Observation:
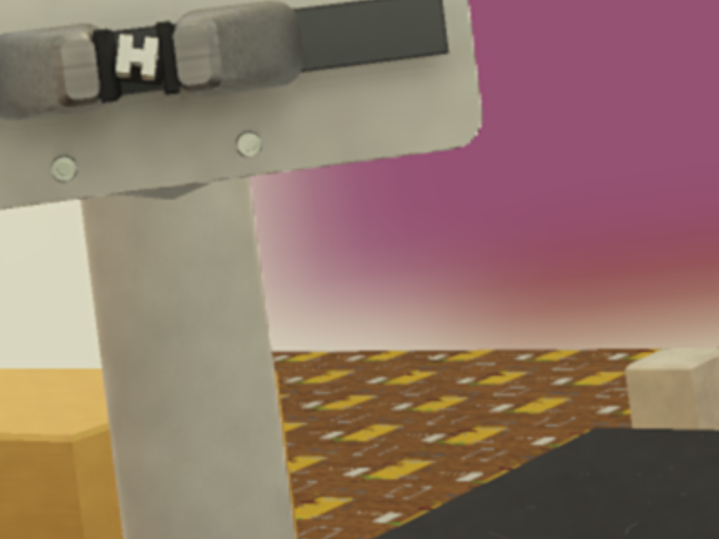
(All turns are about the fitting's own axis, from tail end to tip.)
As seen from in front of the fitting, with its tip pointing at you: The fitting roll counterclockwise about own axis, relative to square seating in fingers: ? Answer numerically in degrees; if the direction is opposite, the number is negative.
-13
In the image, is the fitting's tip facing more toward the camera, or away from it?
Toward
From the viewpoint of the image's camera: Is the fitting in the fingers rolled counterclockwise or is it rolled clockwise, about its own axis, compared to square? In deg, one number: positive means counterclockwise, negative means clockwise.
-13
